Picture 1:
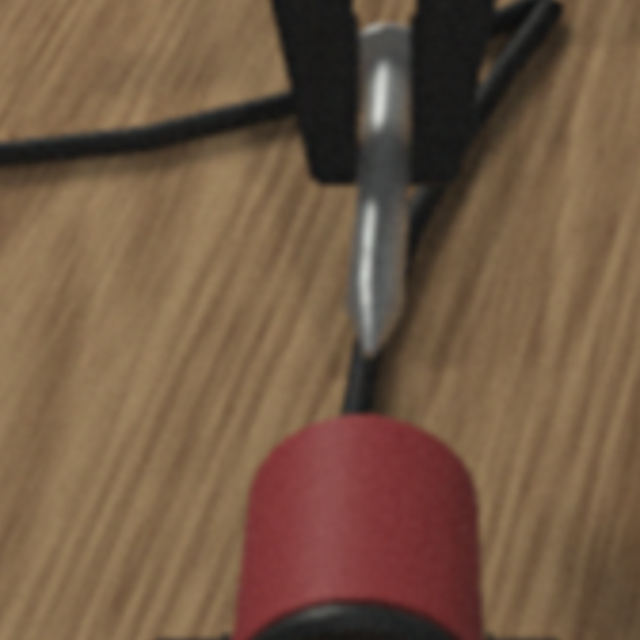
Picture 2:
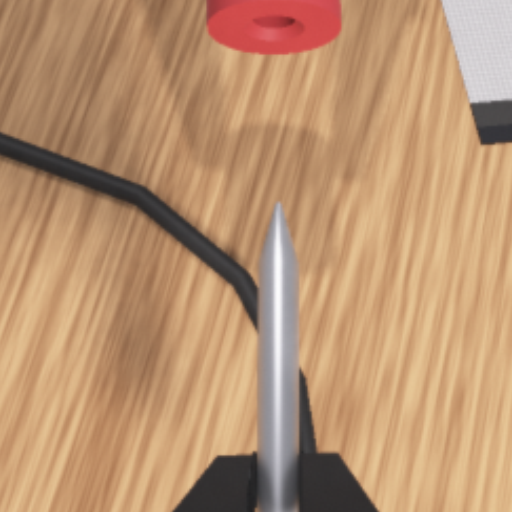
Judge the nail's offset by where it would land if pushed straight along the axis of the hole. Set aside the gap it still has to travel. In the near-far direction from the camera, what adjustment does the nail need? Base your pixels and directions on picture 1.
Move it nearer the camera.

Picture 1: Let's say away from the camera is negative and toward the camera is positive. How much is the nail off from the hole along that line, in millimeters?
-1.7 mm
